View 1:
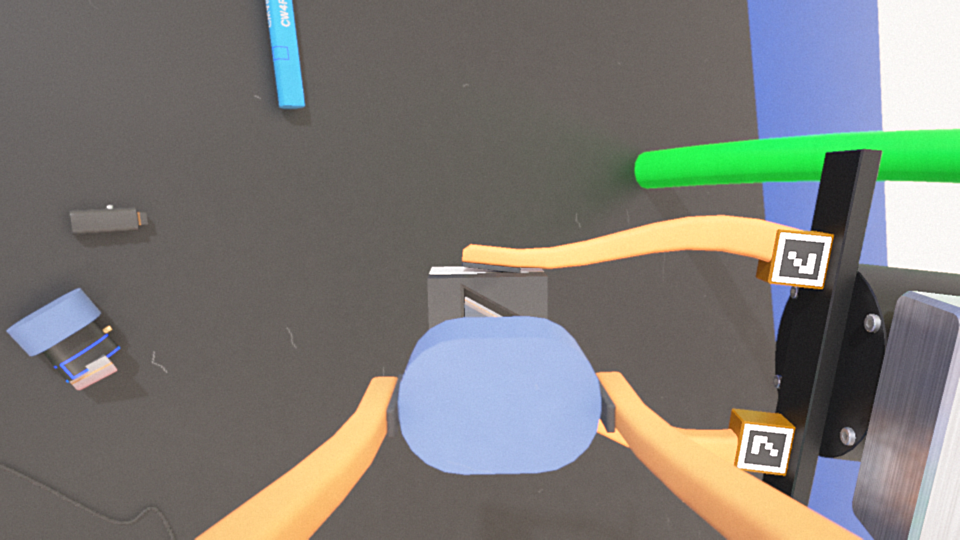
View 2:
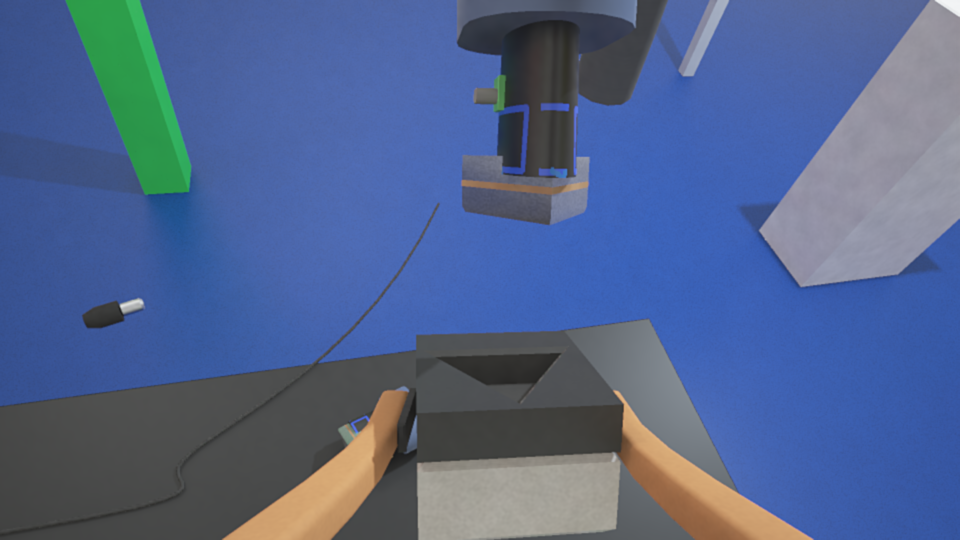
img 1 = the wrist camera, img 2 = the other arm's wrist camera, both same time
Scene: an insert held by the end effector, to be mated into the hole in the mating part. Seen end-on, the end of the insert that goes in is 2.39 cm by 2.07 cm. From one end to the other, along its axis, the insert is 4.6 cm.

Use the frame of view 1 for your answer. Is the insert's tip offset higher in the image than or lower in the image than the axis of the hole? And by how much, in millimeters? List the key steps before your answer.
Tip at (492, 339), hole at (488, 328)
Gap along the axis ≈ 27.8 mm
Pushed straight in, it lands at (489, 314)
Its miss has a component of 14.0 px up in the image
Scale that way ≈ 3.1 px/mm
Offset = 14.0 / 3.1 = 4.5 mm
So: higher, 4.5 mm

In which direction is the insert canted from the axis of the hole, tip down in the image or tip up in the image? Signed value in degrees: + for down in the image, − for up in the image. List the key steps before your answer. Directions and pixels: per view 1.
Tip at (492, 339)
30 mm back along its center line: (496, 377)
If it were straight, that would be at (497, 379)
The difference has a component of 1.2 px up in the image
At about 4.5 px/mm, that's 1.2 / 4.5 = 0.3 mm
Its back end leans asin(0.3 / 30) = 1° that way, so its tip points down in the image
So: +1
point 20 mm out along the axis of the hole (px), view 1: (490, 347)
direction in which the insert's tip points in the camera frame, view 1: [-0.01, -0.15, 0.99]
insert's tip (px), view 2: (532, 216)
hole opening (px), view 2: (504, 364)
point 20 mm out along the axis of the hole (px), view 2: (506, 259)
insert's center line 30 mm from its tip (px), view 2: (538, 35)
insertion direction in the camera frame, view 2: [-0.01, 0.98, 0.21]
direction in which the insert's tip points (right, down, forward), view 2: [-0.02, 0.98, 0.20]
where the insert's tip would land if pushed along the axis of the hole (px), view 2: (528, 364)
